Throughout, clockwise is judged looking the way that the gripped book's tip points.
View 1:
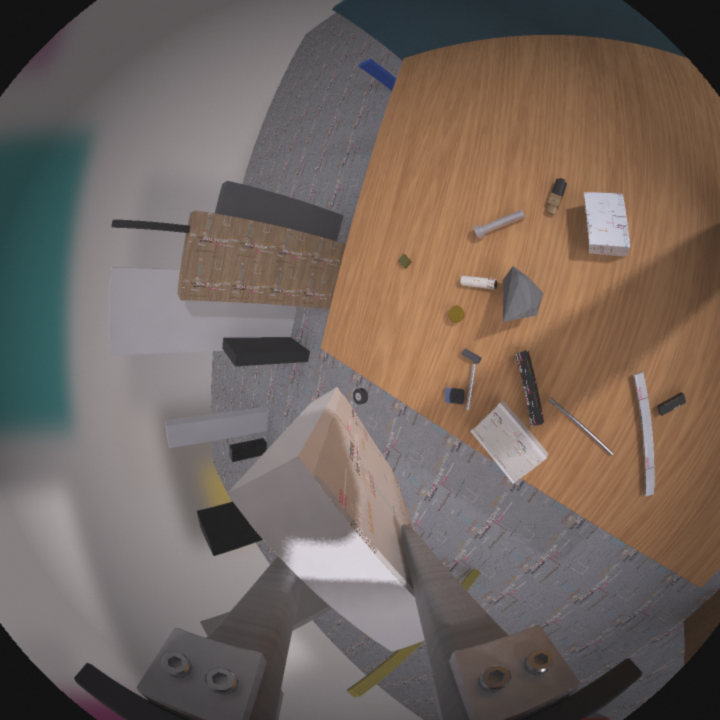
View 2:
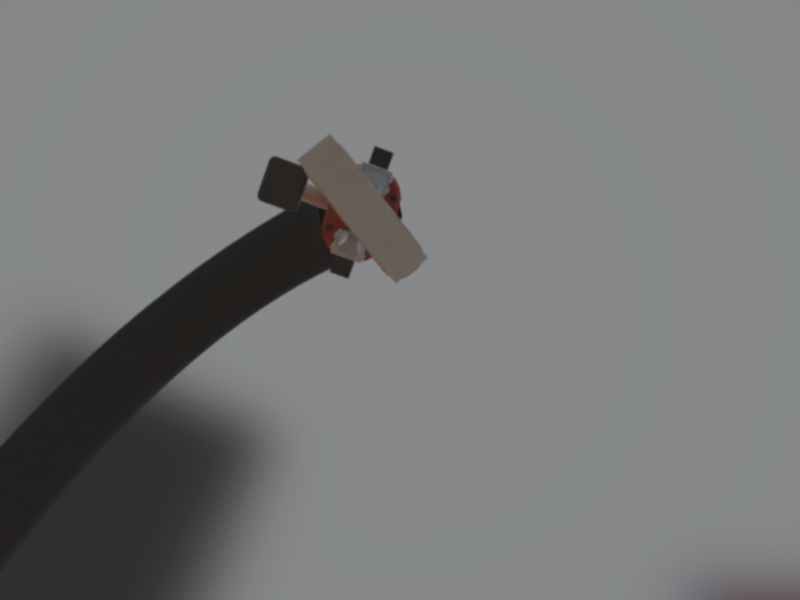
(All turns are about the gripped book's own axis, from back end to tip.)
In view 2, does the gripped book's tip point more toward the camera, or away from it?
toward

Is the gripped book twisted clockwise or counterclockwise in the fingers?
counterclockwise

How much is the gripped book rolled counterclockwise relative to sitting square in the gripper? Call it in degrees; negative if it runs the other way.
31.5
